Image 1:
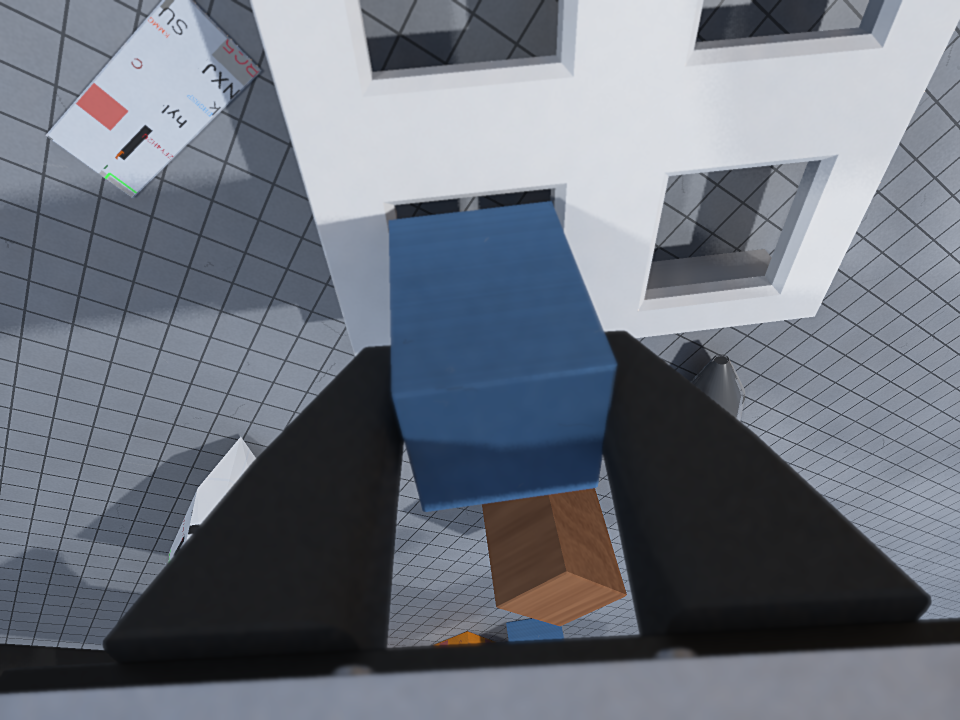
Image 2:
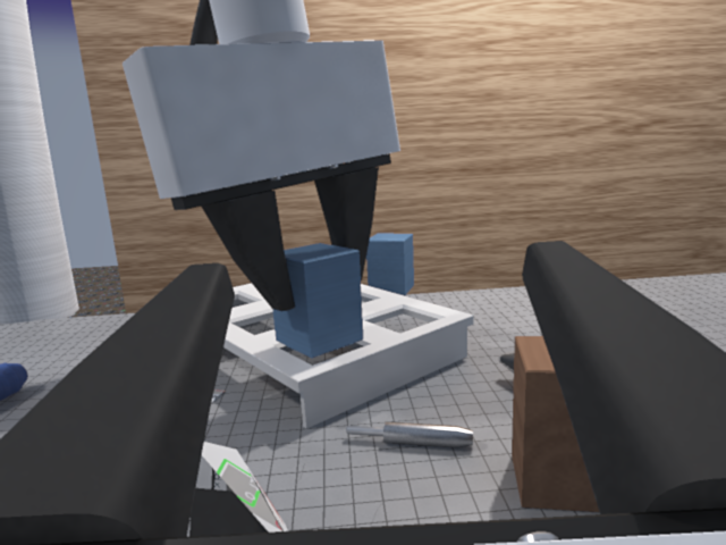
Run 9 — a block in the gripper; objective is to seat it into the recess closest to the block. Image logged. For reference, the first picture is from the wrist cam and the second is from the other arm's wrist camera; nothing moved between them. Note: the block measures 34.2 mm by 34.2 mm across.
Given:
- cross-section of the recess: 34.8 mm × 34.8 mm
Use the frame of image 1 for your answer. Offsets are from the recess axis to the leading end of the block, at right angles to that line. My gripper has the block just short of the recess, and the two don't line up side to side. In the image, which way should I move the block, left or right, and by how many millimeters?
Right, 1.3 mm
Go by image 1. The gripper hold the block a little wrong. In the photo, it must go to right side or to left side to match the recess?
Right side
